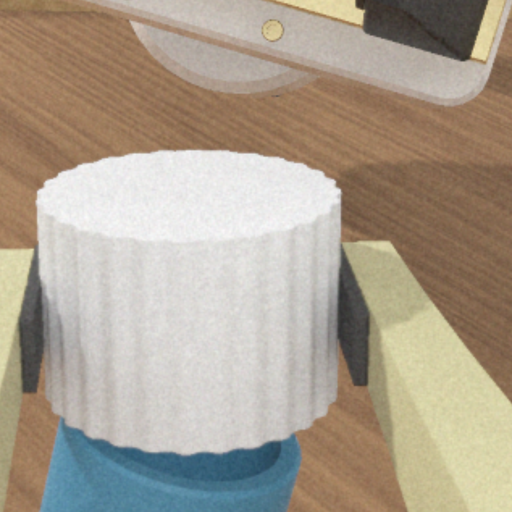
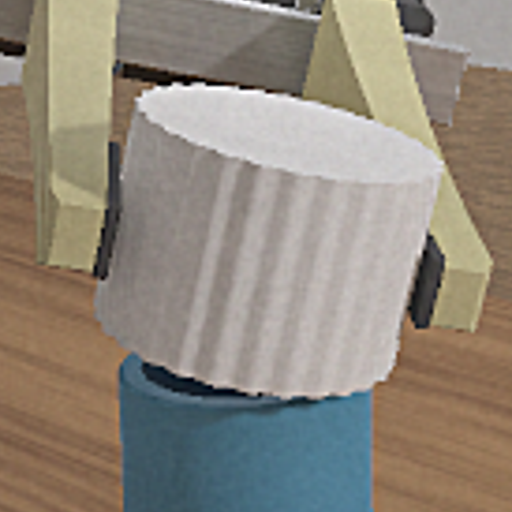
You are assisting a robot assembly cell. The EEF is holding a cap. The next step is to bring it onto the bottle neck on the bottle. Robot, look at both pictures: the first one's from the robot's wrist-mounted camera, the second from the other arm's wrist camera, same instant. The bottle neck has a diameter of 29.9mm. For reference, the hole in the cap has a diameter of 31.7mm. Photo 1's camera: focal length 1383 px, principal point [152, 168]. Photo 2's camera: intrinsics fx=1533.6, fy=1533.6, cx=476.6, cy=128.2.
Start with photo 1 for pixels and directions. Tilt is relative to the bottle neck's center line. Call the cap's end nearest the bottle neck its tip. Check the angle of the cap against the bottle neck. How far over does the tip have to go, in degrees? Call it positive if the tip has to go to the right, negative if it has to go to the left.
-14°
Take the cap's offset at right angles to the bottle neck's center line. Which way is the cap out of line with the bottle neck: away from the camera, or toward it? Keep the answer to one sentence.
It is out of line away from the camera.
